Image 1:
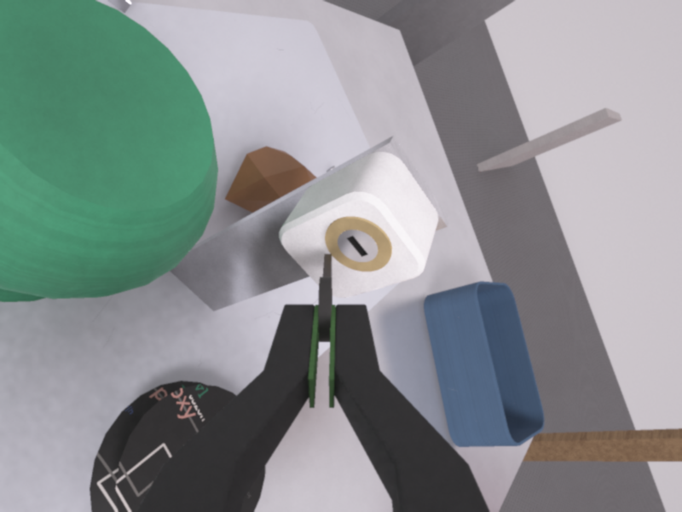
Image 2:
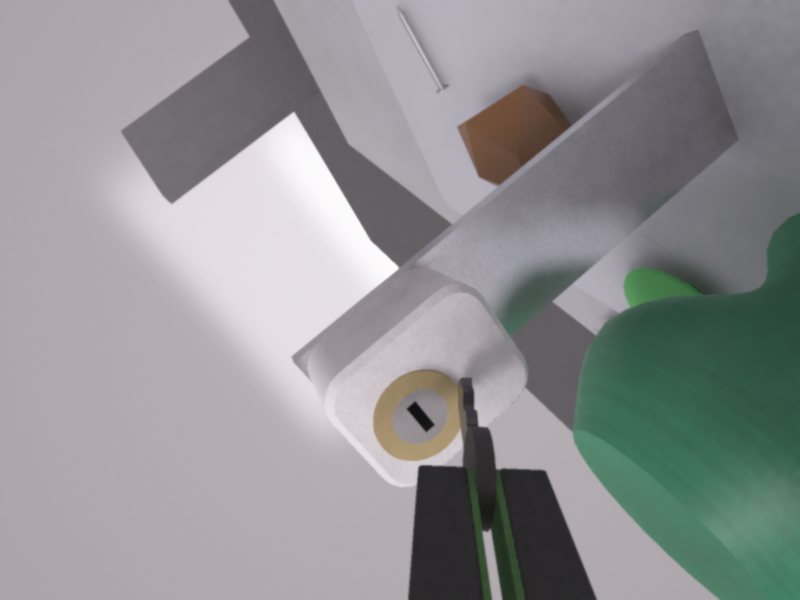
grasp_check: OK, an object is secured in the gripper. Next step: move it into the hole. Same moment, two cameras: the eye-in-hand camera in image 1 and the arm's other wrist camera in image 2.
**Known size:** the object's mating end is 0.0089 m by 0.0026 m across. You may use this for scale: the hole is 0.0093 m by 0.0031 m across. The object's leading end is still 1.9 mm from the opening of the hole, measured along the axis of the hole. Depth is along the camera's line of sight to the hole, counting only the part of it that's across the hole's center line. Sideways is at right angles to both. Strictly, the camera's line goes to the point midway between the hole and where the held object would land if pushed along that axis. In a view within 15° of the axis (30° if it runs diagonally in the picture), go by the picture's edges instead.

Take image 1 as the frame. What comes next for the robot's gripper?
Tilt the object's rear end 12.1 degrees to the left and 21.1 degrees away from the viewer, pivoting on its tip. Turn it 36.4 degrees anticlockwise, as seen from its rear end. Move the object 7.1 mm to the right and 11.5 mm toward the viewer. Then slide it straight in.
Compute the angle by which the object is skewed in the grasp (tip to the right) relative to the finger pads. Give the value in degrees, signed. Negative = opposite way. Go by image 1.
0.0
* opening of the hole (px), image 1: x=357, y=246
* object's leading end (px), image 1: x=328, y=260
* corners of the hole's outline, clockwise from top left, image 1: x=346, y=238, x=353, y=235, x=368, y=254, x=361, y=256
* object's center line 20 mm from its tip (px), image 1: x=326, y=290
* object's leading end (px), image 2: x=463, y=384
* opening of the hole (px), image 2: x=420, y=416
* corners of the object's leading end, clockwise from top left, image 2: x=459, y=379, x=469, y=380, x=468, y=388, x=457, y=388
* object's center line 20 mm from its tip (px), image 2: x=472, y=439
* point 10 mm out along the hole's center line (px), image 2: x=435, y=434
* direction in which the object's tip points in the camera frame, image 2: [0.01, -0.48, 0.88]
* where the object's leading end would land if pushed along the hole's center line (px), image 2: x=460, y=381
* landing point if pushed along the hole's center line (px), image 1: x=330, y=257
